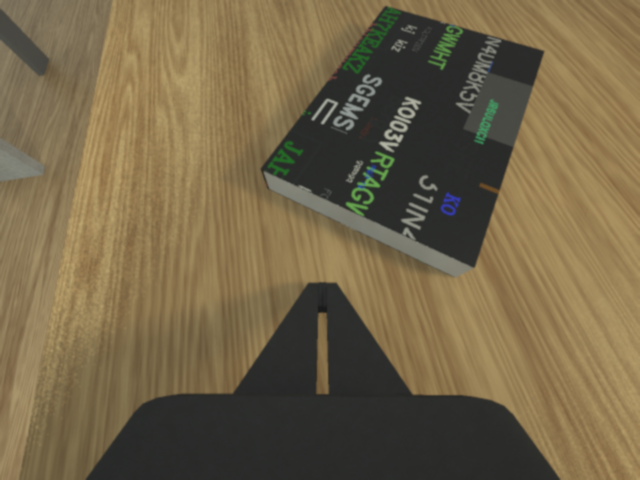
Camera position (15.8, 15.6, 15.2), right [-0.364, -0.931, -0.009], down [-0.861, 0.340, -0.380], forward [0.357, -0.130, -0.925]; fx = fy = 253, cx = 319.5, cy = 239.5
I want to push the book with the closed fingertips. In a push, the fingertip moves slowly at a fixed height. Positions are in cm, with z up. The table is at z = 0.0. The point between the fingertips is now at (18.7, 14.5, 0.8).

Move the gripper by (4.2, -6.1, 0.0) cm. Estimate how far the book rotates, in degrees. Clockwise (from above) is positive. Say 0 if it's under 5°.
0
